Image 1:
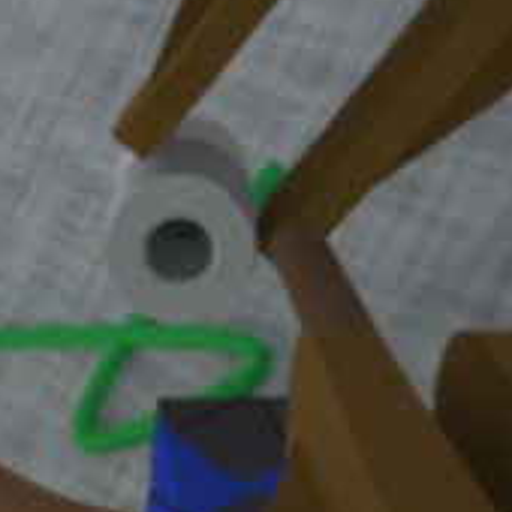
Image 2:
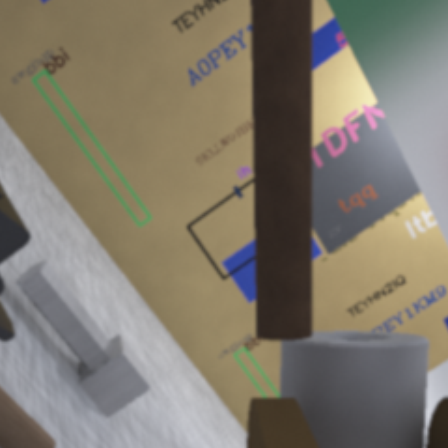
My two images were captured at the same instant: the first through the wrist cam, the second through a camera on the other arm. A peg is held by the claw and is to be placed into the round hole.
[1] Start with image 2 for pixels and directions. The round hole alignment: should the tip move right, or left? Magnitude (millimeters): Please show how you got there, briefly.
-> Tip at [284, 335], round hole at [353, 336]
Gap along the axis ≈ 1.1 mm
Pushed straight in, it lands at [284, 345]
Its miss has a component of 69.3 px left
Scale that way ≈ 8.39 px/mm
Offset = 69.3 / 8.39 = 8.3 mm
Answer: Right, 8.3 mm
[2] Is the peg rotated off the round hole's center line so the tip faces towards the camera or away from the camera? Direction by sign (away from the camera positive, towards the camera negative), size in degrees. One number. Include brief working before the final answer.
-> Tip at [284, 335]
30 mm back along its center line: [282, 56]
If it were straight, that would be at [288, 60]
The difference has a component of 5.3 px towards the camera
At about 2.13 px/mm, that's 5.3 / 2.13 = 2.5 mm
Its tail end leans asin(2.5 / 30) = 5° that way, so its tip points away from the camera
Answer: 5
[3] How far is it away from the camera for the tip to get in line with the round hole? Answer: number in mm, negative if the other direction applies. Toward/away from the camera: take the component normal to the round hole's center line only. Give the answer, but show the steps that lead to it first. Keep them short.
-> Image 2: tip at [284, 335], round hole at [353, 336]
Image 1: tip at [298, 246], round hole at [179, 252]
Let g be the gap along the axis, d the offset away from image 2's camera, and s the offset to the right in image 2
s ≈ -8.3 mm
In image 2 it looks 0.0 mm out along the axis: 1.0 g + 0.09 d = 0.0
In image 1 it looks 13.6 mm across the axis (right is positive): -0.7 d - 0.72 s = 13.6
Solving: g = 1.0 mm, d = -10.9 mm
Answer: 10.9
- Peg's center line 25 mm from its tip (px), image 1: [331, 315]
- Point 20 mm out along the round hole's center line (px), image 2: [358, 173]
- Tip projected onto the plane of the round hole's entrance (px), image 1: [297, 243]
